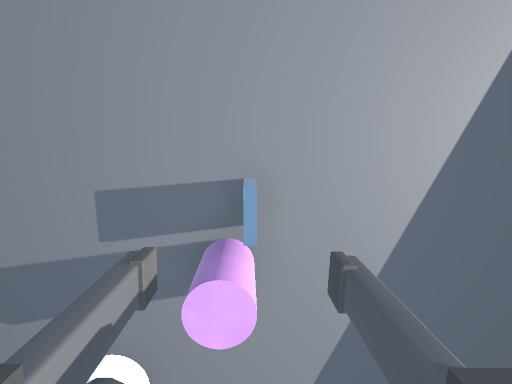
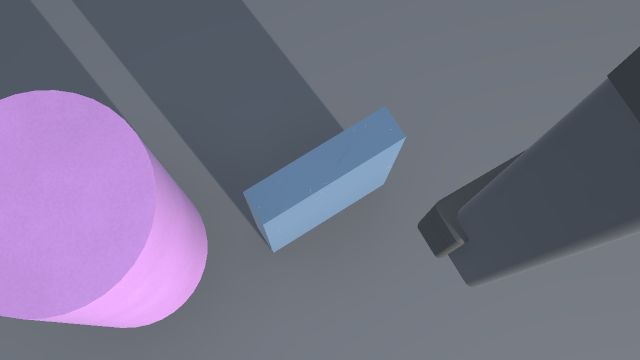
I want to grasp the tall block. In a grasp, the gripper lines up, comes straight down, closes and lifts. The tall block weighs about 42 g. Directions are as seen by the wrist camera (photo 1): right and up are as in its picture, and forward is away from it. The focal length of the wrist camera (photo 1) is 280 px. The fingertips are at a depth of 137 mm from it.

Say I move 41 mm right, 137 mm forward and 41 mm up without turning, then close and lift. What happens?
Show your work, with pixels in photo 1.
Open fingertips: (248, 187) and (334, 190)
Their height above the table: 46 mm
Way in: a finger hits the tall block at (243, 203).
Answer: A finger hits the tall block on the way in.

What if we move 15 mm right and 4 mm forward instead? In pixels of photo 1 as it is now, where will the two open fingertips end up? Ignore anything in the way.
(191, 266) and (356, 270)

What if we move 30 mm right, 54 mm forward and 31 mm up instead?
(229, 200) and (351, 204)

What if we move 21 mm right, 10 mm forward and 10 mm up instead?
(203, 244) and (362, 248)
